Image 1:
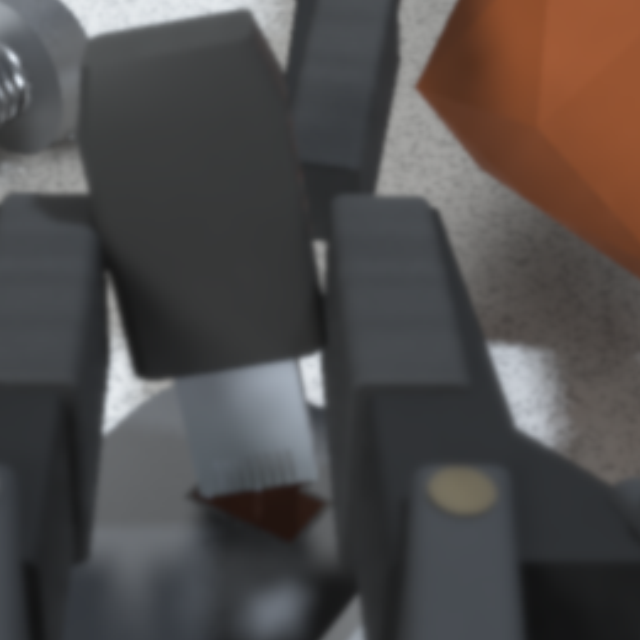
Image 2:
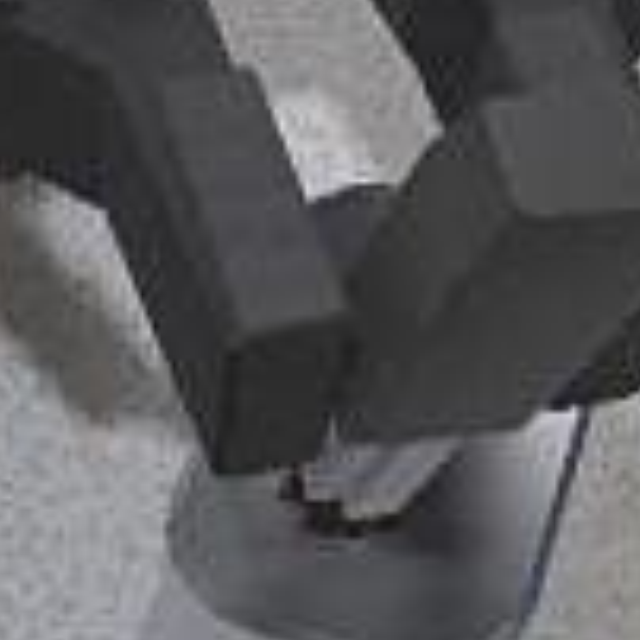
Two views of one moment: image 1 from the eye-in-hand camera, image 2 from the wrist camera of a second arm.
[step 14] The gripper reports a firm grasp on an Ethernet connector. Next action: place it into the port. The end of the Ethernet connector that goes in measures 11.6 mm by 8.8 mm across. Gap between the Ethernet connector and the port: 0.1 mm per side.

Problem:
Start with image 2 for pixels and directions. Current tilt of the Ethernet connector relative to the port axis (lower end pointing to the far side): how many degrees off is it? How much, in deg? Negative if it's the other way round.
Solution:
2

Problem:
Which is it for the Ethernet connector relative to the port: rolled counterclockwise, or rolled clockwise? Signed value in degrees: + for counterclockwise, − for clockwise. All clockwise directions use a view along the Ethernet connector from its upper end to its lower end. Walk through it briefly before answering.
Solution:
Across its lower end, its midline runs from (342, 424) to (367, 506)
Matched to the port, that would run from (367, 428) to (341, 502)
So it's rolled about 34° counterclockwise
=> 34

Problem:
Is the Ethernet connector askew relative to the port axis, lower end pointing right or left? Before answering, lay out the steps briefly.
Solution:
Lower end at (354, 465)
30 mm back along its center line: (494, 280)
If it were straight, that would be at (409, 244)
The difference has a component of 91.4 px right
At about 12.81 px/mm, that's 91.4 / 12.81 = 7.1 mm
Its upper end leans asin(7.1 / 30) = 14° that way, so its lower end points left
=> Left

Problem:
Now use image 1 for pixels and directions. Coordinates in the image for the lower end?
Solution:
(259, 470)

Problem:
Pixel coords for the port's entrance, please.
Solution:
(258, 499)

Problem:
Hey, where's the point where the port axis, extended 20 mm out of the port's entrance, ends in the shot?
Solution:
(263, 341)

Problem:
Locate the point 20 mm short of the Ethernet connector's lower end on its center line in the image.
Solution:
(222, 294)

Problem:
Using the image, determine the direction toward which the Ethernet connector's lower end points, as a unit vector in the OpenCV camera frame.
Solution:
[0.18, 0.89, 0.42]

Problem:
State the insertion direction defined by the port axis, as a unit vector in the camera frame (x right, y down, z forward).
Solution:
[-0.02, 0.84, 0.55]

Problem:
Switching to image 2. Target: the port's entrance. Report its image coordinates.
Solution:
(348, 487)

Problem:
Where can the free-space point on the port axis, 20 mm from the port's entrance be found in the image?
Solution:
(380, 356)

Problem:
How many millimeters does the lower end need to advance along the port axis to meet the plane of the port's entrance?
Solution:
3.9 mm

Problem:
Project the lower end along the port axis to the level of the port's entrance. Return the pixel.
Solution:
(349, 488)

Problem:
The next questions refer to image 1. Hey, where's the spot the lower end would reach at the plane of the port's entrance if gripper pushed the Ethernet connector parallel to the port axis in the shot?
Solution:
(258, 499)

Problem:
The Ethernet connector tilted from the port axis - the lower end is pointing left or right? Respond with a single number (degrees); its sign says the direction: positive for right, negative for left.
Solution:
11

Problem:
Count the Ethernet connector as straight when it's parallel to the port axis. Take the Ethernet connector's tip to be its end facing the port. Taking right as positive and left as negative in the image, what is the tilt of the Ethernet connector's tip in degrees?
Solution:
11°
